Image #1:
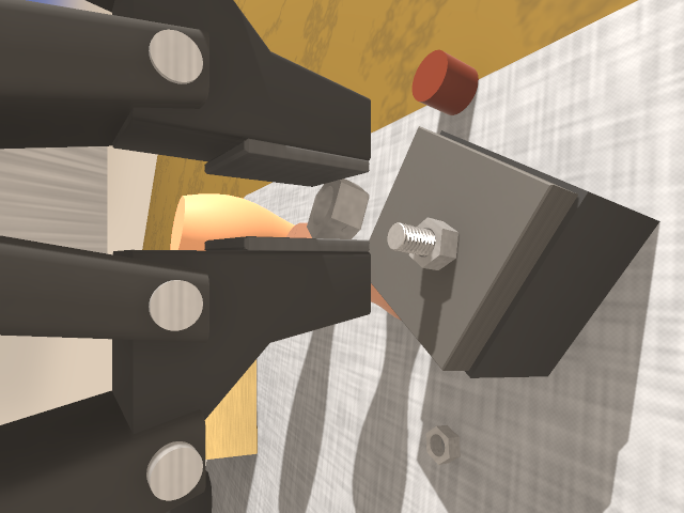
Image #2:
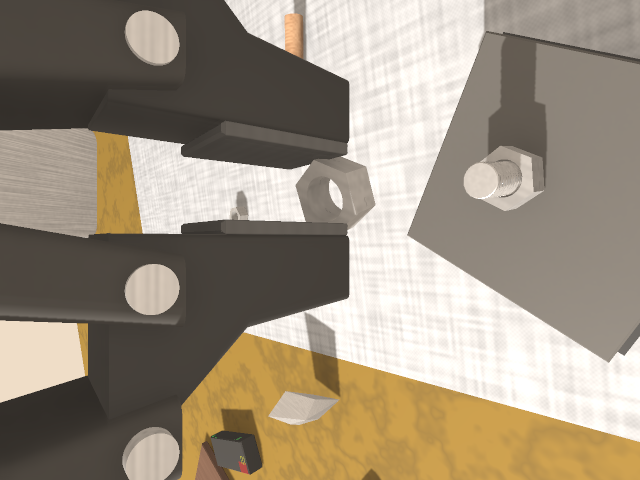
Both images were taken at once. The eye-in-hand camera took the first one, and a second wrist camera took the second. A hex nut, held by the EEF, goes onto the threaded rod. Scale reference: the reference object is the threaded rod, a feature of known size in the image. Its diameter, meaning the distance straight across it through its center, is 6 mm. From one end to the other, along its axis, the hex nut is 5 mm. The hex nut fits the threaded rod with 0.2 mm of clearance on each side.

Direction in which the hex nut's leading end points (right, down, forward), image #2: [0.64, -0.31, 0.70]
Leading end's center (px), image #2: (345, 190)
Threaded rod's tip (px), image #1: (395, 236)
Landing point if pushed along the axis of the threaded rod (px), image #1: (435, 236)
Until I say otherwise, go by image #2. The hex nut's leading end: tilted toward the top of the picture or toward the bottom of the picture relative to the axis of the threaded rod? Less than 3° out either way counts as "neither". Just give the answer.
Up
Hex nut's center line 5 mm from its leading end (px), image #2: (324, 198)
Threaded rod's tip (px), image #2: (479, 180)
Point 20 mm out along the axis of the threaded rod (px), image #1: (309, 218)
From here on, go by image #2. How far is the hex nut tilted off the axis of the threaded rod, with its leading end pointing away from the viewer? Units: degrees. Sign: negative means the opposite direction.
6
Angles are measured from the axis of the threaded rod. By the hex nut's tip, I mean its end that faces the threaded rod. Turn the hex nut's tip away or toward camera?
toward
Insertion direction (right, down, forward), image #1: [0.85, 0.14, 0.51]
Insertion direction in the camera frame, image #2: [0.74, -0.14, 0.66]
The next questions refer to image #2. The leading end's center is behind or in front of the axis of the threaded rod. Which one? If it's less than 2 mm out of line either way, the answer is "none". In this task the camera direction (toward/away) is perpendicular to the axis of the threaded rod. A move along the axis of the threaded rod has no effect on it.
Behind
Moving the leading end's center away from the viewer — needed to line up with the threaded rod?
No
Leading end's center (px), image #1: (351, 217)
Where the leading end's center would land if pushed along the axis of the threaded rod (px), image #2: (416, 184)
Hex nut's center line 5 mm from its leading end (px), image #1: (323, 206)
